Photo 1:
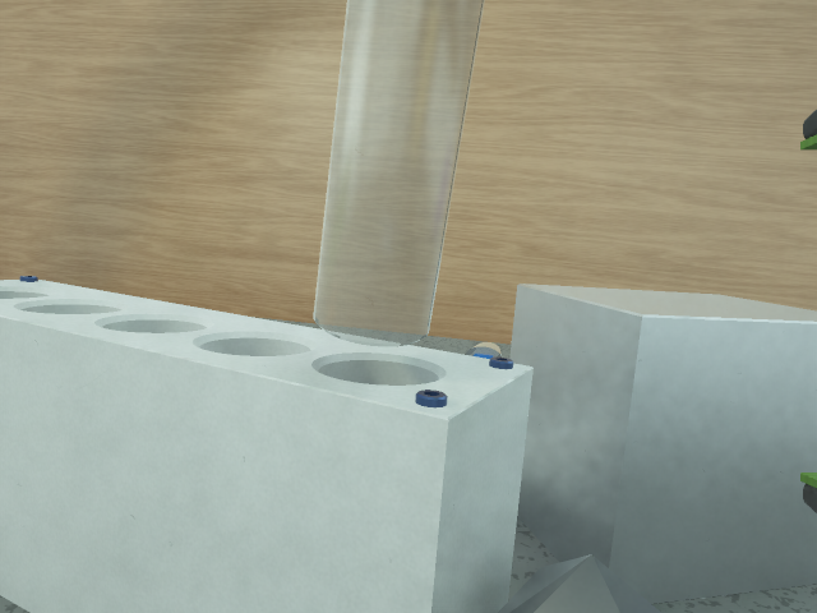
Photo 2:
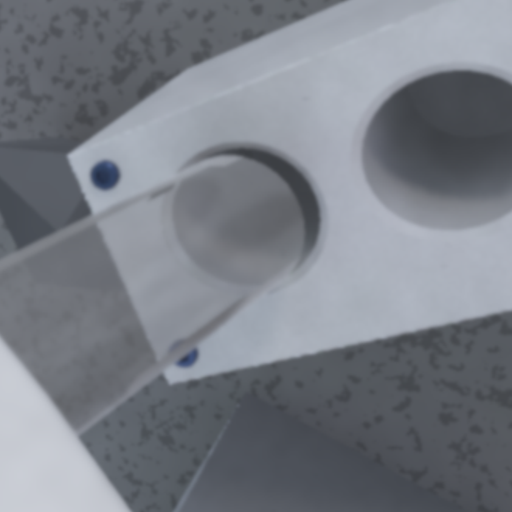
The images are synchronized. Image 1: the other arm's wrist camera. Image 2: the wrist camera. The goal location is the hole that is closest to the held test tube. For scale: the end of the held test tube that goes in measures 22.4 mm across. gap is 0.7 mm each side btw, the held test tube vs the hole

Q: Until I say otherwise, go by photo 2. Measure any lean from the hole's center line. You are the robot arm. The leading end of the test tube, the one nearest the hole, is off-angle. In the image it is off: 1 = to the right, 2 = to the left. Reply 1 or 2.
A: 1
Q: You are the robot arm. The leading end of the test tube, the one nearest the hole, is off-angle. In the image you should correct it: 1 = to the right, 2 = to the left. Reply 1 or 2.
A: 2
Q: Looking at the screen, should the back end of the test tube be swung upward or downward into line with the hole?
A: downward
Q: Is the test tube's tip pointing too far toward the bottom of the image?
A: Yes
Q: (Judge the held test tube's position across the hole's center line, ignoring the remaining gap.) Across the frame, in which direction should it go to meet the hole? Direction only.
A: left
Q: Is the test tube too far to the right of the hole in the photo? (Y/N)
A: Y
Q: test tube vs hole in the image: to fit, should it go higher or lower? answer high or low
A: low
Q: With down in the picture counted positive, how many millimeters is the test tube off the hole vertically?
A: -2.2 mm
